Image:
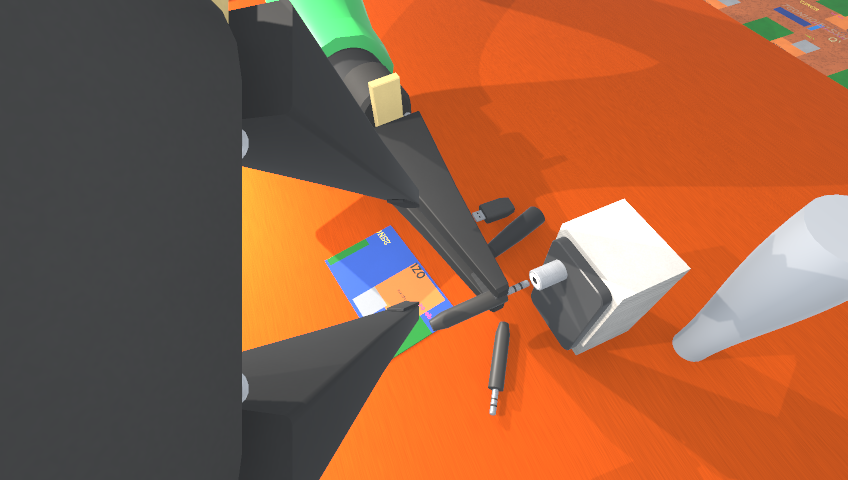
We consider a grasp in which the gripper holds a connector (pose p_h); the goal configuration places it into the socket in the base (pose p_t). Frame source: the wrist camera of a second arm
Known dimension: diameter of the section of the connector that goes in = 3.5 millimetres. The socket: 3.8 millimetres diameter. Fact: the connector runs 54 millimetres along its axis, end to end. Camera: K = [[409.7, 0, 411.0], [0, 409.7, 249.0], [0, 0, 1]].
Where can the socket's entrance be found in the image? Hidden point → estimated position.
(534,280)
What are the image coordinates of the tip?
(528,282)
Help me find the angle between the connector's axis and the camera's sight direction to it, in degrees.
70
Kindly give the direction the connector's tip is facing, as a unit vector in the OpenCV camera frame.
[0.92, -0.38, 0.13]
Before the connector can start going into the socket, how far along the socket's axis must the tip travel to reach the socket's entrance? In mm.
2.8 mm
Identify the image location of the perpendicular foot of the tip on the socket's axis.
(530,282)
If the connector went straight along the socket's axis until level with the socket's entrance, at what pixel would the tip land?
(533,280)
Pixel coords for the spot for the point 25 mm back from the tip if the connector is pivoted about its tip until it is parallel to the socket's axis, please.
(484,301)
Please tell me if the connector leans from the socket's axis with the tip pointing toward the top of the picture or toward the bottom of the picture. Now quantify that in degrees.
1° up
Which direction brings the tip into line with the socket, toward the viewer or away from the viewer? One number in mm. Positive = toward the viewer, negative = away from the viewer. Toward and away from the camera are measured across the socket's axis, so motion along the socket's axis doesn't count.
2.0
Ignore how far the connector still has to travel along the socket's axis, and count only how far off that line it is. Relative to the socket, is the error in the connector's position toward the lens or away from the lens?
Away from the lens
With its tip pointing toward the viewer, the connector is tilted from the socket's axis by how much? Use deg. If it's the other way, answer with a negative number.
2
